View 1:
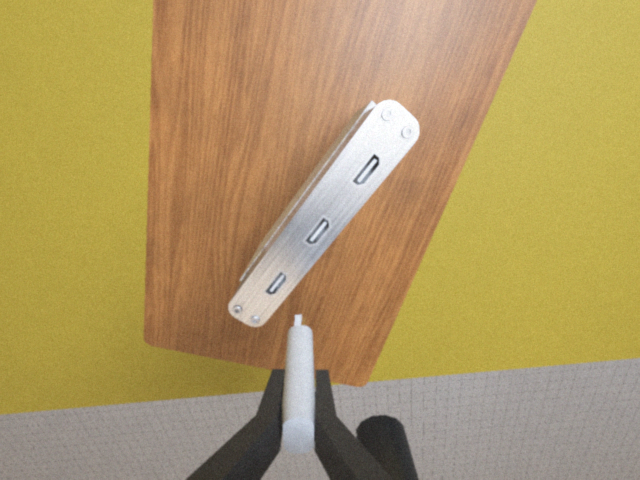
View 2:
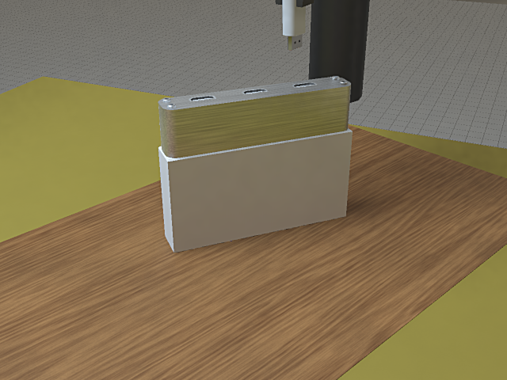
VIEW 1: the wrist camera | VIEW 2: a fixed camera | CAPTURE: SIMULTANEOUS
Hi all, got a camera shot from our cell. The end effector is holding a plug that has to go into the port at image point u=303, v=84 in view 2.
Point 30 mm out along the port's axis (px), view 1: (264, 323)

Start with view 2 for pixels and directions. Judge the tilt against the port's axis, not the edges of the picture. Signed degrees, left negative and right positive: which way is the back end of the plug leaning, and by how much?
-2°

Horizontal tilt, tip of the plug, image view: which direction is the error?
Right
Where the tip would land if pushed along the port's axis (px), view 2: (293, 77)
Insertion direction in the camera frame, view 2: [0.00, 0.89, 0.47]

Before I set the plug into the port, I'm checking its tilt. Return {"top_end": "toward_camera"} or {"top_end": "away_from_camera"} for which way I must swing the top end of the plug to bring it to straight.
{"top_end": "toward_camera"}

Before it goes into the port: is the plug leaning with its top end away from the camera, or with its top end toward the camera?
away
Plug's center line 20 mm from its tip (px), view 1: (300, 364)

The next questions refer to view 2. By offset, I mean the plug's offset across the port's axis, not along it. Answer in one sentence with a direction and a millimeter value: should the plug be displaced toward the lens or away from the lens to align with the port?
It should be displaced 14.7 mm toward the lens.

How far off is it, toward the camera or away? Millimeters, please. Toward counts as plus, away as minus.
-14.7 mm
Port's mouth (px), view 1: (276, 284)

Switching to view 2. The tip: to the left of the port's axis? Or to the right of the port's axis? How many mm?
7.2 mm left

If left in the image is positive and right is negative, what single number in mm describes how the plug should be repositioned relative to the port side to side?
-7.2 mm
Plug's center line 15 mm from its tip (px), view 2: (294, 24)
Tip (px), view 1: (300, 326)
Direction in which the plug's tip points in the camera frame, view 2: [0.02, 0.92, 0.40]
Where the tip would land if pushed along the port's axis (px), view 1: (303, 301)
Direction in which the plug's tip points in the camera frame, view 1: [-0.05, -0.41, 0.91]
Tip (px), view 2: (294, 48)

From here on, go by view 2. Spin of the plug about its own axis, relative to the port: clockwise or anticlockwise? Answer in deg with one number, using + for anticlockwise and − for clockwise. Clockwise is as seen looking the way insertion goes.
37

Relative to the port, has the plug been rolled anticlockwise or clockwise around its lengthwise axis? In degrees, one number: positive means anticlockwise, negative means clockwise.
37
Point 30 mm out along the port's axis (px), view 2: (305, 38)
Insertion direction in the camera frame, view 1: [0.00, -0.36, 0.93]

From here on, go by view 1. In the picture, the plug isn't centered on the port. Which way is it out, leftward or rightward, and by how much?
Rightward, 14.8 mm

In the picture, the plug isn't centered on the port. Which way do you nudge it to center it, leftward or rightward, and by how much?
Leftward, 14.8 mm
